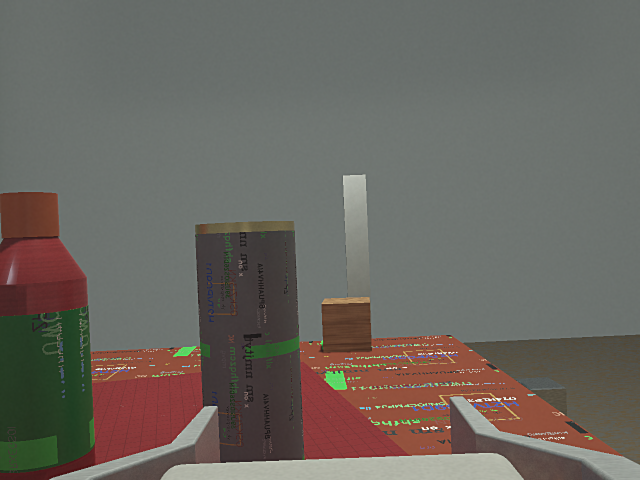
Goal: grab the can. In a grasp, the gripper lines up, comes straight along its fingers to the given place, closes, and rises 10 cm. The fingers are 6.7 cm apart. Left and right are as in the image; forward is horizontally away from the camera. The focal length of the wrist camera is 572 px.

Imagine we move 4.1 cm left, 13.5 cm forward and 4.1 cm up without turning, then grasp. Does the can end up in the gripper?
Yes.
